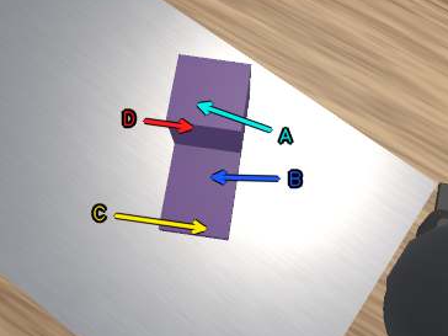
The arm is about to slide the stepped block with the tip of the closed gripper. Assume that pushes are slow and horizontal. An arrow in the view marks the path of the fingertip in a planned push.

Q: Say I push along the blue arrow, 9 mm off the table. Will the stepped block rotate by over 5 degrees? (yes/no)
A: yes
